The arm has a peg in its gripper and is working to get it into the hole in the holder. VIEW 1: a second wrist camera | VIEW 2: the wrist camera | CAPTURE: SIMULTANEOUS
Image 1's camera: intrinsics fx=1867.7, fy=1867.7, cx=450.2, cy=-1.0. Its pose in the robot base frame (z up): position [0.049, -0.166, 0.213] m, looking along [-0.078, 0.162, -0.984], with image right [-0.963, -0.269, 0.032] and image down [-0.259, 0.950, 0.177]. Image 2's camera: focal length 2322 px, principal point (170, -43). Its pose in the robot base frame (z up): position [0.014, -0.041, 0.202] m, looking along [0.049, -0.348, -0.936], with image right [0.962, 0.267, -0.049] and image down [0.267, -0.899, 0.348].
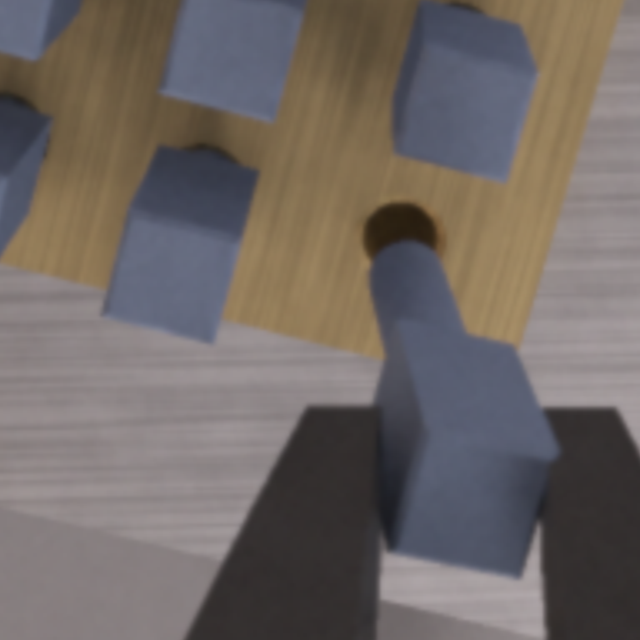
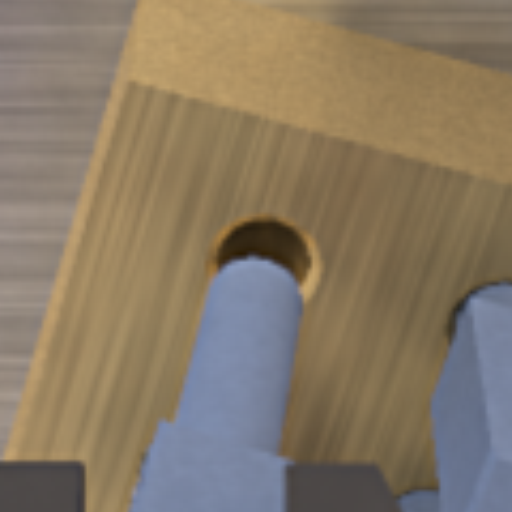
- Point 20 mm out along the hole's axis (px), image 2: (259, 414)
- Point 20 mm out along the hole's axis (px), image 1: (401, 317)
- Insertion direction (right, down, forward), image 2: [0.05, -0.35, 0.94]
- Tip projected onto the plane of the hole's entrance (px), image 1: (405, 252)
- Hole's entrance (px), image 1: (399, 240)
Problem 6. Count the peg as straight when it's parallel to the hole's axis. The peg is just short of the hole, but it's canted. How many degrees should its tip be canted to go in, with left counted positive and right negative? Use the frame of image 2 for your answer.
+5°
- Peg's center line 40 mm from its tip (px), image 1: (465, 477)
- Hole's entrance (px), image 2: (263, 266)
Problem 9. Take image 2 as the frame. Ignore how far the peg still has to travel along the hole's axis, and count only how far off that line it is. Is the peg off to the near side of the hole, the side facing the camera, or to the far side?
near
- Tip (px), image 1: (406, 278)
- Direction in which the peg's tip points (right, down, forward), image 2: [0.14, -0.35, 0.93]
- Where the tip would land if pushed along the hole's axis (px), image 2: (256, 252)
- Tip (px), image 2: (255, 301)
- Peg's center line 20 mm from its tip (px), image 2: (221, 460)
